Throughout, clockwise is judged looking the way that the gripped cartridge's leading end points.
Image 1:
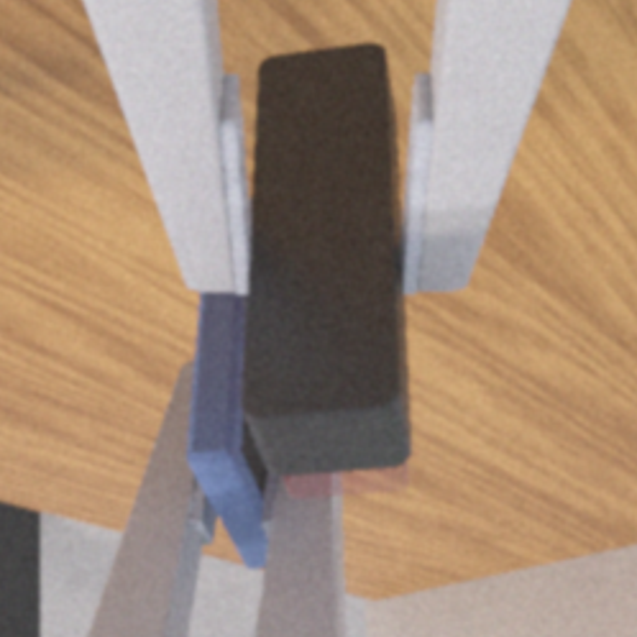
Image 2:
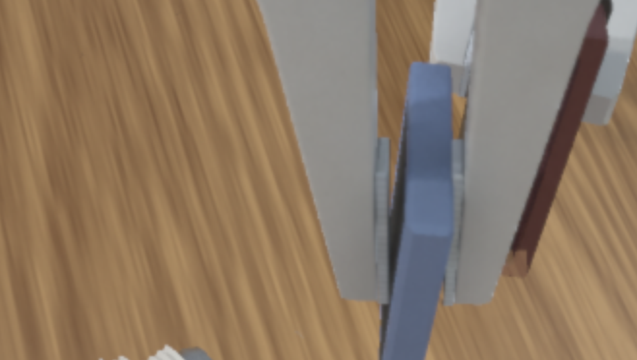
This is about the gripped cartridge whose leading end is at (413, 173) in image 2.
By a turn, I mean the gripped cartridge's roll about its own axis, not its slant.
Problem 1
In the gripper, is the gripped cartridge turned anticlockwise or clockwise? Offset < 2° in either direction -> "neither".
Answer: Clockwise

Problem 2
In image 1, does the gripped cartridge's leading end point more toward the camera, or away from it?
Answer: Toward
